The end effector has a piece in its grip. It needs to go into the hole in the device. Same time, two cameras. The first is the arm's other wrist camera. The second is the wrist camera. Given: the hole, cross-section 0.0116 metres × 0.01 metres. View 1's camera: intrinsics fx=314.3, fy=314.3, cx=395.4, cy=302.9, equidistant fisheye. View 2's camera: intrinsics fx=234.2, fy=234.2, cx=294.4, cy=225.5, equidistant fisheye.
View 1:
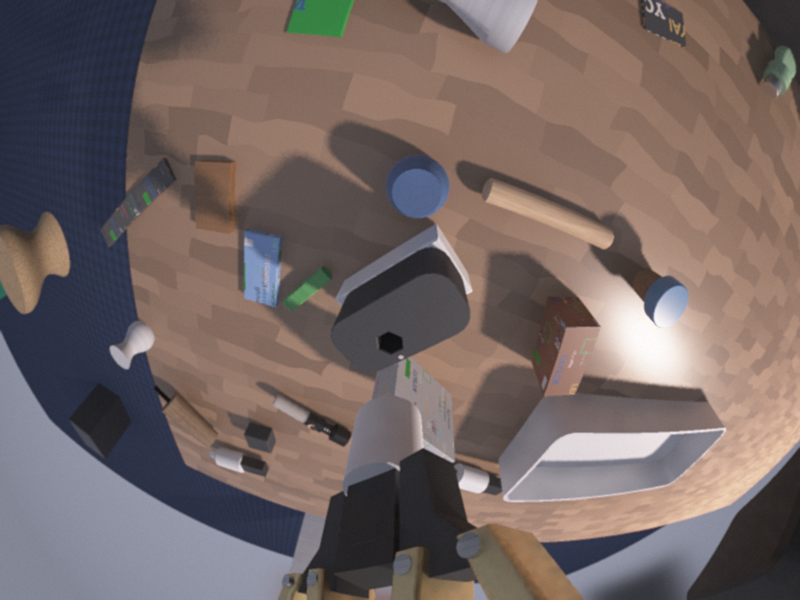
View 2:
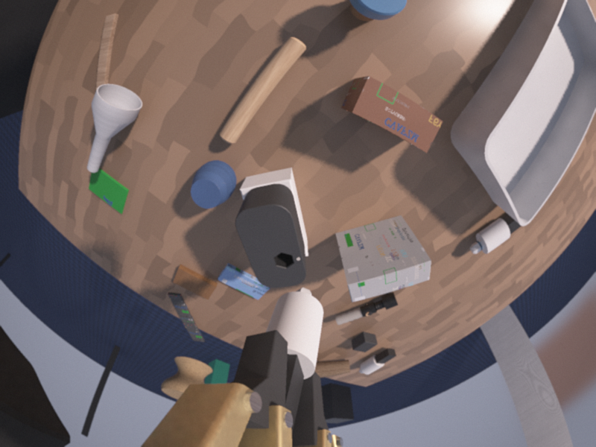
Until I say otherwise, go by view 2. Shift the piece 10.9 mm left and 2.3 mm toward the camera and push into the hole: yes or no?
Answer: No. Swing the piece's back end 10° right and 8° away from the camera, pivoting on its tip. Then make that move, and guide it straight in.
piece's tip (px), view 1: (389, 400)
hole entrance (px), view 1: (389, 343)
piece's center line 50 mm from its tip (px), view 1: (382, 508)
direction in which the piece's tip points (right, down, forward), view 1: [0.02, -0.30, 0.95]
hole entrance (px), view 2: (283, 260)
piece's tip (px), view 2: (303, 292)
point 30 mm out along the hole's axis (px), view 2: (281, 302)
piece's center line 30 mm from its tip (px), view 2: (292, 338)
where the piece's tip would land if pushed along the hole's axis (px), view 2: (303, 264)
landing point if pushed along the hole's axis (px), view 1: (394, 363)
